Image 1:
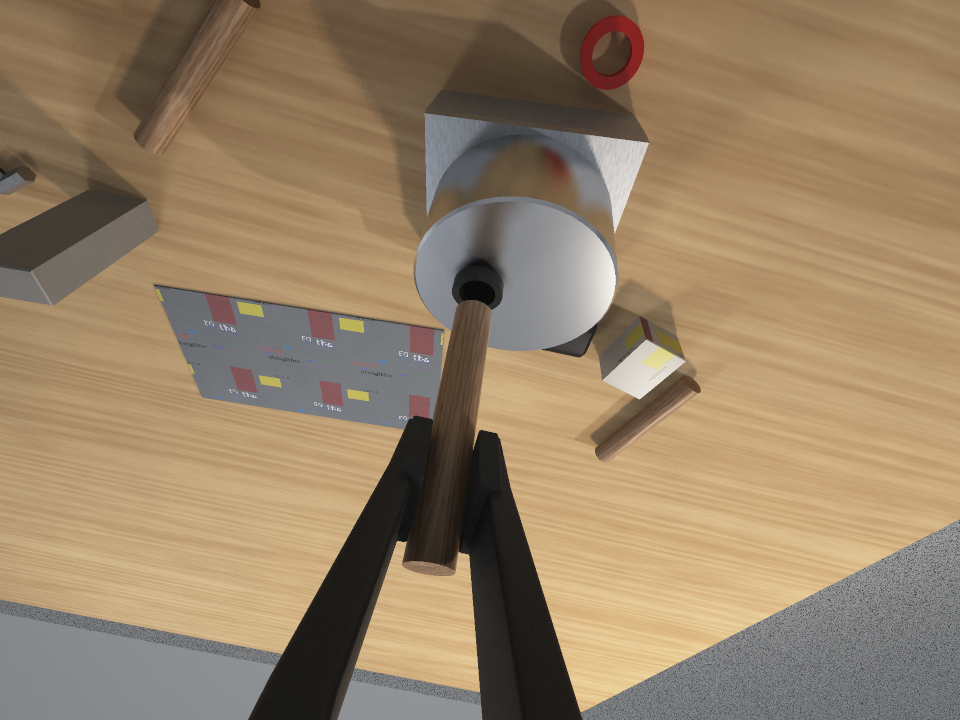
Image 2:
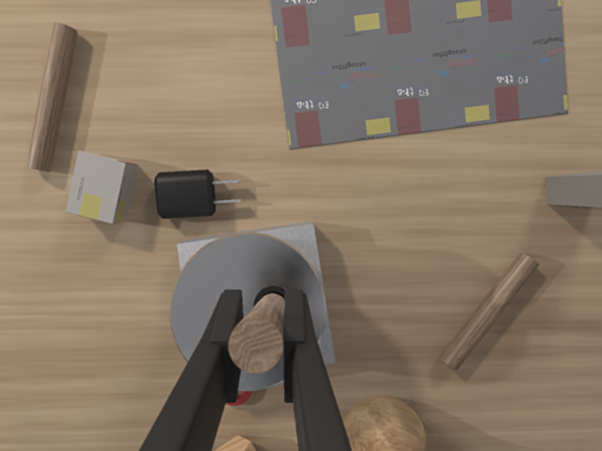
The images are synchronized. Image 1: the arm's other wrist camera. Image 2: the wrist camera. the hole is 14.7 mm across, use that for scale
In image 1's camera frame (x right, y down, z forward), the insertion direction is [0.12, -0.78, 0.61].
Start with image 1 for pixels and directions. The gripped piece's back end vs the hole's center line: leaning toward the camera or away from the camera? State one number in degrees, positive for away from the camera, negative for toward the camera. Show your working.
If it were straight, the gripped piece would be seen about 47° from end-on
It's seen about 47° from end-on
Its back end leans 47 - 47 = 0°
=> 0
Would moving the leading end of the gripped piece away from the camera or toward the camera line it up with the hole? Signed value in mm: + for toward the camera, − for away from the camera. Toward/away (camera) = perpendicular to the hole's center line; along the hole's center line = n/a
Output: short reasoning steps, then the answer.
Leading end at (473,313), hole at (477,294)
Gap along the axis ≈ 10.7 mm
Pushed straight in, it lands at (477,293)
Its miss has a component of 0.4 px toward the camera
Scale that way ≈ 1.8 px/mm
Offset = 0.4 / 1.8 = 0.2 mm
=> -0.2
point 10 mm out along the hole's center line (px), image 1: (473,312)
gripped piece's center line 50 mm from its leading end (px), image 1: (453,426)
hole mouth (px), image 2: (273,305)
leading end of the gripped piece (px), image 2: (272,308)
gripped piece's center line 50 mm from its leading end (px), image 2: (266,322)
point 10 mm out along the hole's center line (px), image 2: (272,307)
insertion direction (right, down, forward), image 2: [0.00, 0.09, 1.00]
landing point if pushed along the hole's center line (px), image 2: (273,306)
